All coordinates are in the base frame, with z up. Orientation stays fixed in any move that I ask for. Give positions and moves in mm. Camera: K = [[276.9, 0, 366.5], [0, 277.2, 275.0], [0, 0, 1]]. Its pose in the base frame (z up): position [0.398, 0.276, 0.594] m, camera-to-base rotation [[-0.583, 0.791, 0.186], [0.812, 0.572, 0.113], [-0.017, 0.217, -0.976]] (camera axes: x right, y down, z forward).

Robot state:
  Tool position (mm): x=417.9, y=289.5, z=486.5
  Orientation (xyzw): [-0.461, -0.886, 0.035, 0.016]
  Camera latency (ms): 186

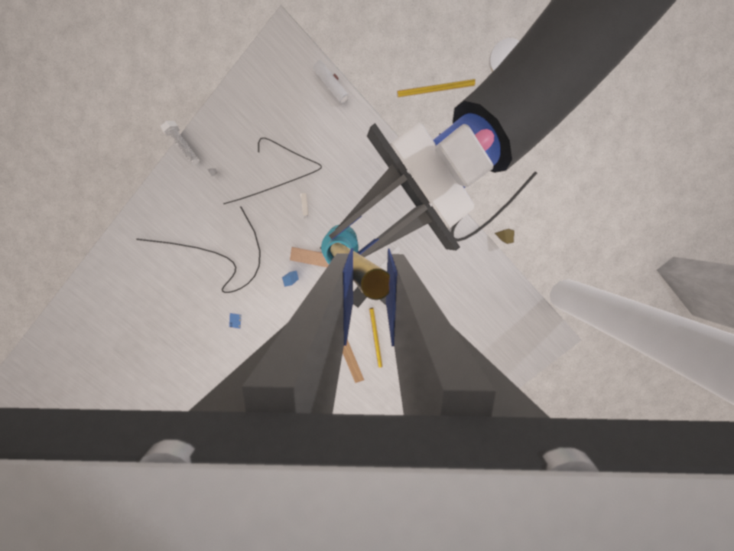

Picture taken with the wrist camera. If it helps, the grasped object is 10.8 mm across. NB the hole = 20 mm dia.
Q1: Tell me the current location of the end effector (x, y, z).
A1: x=417.9, y=289.5, z=486.5
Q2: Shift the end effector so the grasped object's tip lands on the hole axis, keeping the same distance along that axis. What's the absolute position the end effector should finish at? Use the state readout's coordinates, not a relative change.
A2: x=423.5, y=293.3, z=486.2
